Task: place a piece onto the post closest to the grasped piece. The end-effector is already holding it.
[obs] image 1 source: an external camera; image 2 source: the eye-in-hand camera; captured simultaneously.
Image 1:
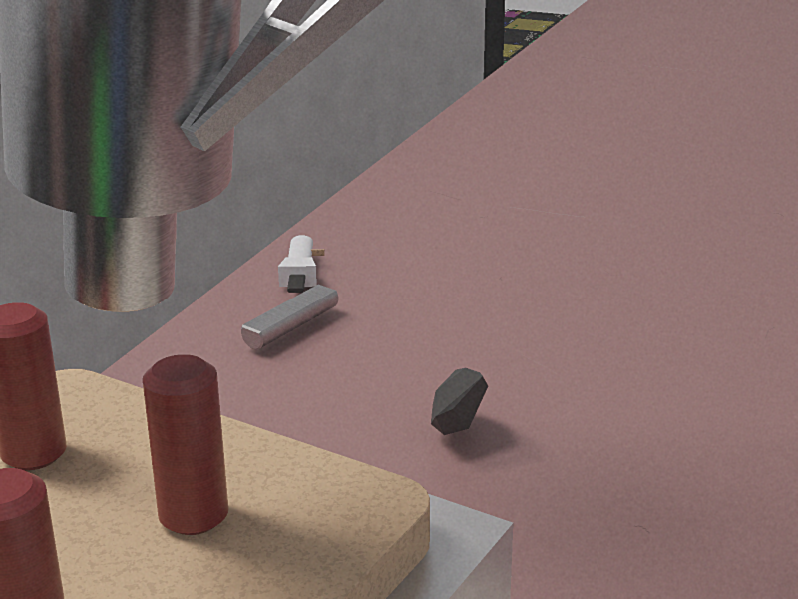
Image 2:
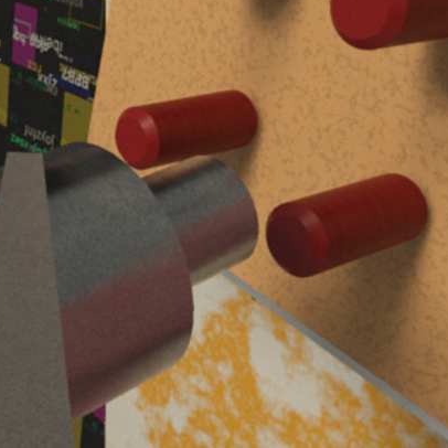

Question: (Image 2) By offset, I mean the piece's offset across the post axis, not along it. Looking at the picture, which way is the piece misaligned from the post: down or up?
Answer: Up

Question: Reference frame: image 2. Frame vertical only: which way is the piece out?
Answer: Toward the top

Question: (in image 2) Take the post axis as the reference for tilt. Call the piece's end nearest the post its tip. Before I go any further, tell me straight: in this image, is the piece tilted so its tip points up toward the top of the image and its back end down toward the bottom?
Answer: Yes

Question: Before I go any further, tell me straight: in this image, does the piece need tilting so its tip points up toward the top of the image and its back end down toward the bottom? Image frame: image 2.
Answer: No

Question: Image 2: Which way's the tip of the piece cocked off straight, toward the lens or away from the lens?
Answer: Toward

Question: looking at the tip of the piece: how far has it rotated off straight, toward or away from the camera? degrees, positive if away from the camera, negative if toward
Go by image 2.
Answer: -6°

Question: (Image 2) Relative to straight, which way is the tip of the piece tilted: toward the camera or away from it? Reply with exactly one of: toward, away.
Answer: toward
